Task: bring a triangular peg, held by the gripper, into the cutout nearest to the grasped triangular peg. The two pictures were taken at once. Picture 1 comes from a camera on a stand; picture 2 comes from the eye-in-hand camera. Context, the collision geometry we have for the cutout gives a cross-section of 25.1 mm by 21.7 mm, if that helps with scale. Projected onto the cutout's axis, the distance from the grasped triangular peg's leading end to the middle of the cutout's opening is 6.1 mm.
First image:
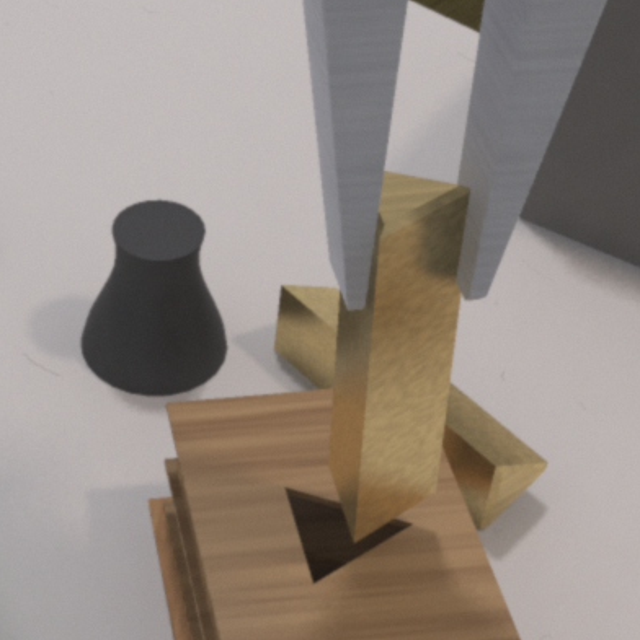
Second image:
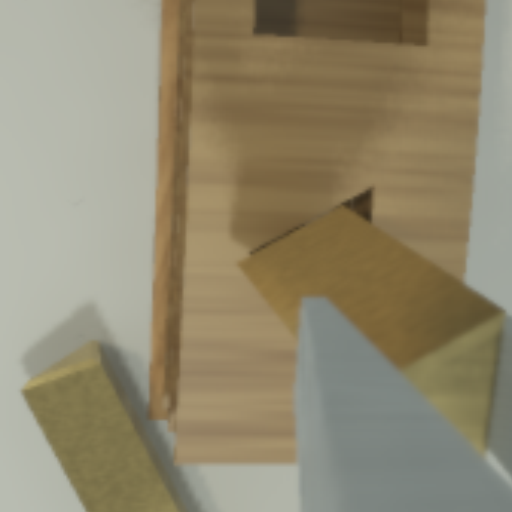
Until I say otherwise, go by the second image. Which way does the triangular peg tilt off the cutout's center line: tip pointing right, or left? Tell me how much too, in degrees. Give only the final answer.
left, 2.1°
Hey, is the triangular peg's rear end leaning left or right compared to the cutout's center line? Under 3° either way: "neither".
neither
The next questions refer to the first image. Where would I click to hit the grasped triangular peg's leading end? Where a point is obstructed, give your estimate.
(372, 503)
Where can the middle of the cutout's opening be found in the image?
(337, 530)
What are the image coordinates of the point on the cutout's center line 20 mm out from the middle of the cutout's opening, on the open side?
(347, 452)
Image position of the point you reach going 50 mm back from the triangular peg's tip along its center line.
(392, 288)
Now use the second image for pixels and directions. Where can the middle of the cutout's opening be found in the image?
(329, 255)
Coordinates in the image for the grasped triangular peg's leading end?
(302, 262)
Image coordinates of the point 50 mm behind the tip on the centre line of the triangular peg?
(395, 351)
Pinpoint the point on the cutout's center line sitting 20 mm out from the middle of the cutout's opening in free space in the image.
(357, 282)
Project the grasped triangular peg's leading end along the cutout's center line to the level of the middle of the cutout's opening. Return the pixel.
(295, 255)
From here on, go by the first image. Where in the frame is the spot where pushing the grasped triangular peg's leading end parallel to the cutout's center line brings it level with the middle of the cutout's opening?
(368, 527)
